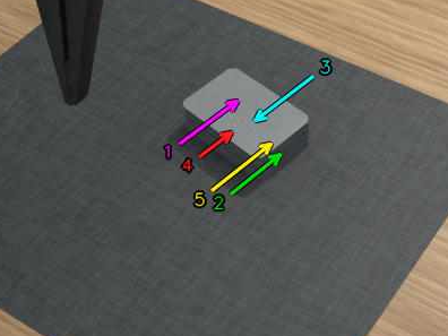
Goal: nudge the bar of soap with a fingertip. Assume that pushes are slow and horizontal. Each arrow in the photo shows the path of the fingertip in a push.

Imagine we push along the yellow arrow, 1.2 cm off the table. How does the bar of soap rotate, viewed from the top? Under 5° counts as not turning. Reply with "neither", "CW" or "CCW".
CCW
